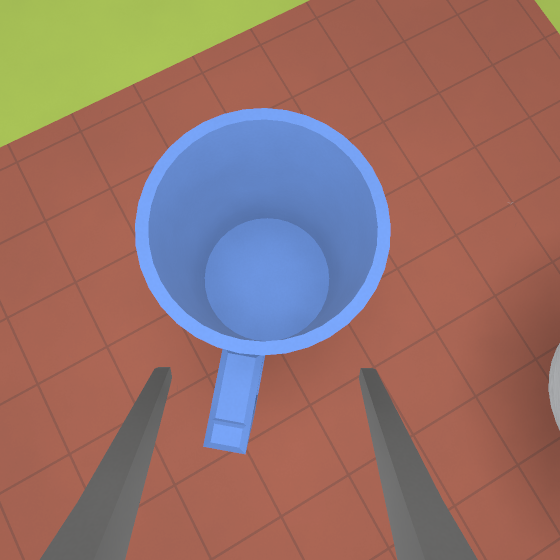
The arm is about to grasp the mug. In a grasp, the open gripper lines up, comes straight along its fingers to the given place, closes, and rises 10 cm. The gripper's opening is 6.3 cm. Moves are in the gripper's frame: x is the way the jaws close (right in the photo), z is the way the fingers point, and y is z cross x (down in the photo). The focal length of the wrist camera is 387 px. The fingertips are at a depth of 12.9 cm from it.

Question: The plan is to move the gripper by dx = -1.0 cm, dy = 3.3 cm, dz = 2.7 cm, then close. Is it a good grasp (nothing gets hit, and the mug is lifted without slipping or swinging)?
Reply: Yes
